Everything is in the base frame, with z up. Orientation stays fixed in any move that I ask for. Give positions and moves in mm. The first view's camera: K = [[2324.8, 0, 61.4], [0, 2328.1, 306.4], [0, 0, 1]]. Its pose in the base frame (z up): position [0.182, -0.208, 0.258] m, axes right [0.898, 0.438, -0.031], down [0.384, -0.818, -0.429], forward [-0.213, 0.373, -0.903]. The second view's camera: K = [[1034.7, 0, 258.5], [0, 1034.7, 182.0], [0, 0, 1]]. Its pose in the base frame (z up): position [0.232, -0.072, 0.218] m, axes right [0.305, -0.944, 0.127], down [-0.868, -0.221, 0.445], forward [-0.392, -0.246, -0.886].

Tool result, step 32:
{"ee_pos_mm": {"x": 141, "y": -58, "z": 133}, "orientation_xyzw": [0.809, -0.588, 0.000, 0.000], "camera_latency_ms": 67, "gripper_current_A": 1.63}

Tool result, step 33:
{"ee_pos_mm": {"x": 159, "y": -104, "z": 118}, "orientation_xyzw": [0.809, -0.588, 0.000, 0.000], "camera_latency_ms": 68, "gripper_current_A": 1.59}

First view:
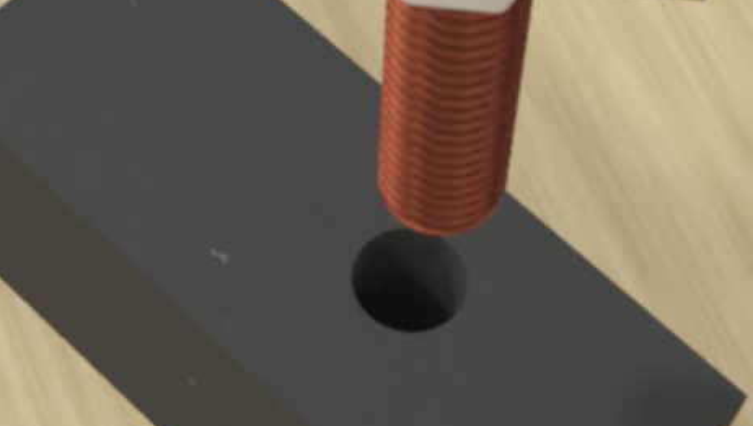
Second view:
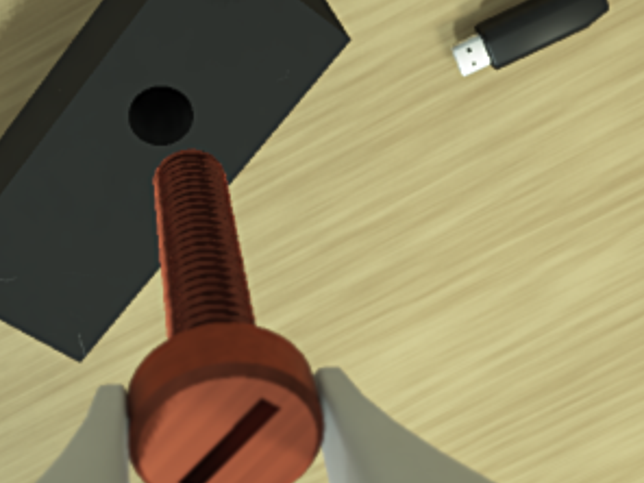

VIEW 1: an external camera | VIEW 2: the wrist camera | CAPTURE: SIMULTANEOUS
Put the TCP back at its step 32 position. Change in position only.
{"x": -18, "y": 46, "z": 15}
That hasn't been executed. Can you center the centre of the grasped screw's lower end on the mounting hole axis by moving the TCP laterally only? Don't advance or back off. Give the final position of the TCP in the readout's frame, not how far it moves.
{"x": 158, "y": -101, "z": 118}
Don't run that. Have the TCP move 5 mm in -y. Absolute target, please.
{"x": 159, "y": -109, "z": 118}
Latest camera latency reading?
68 ms
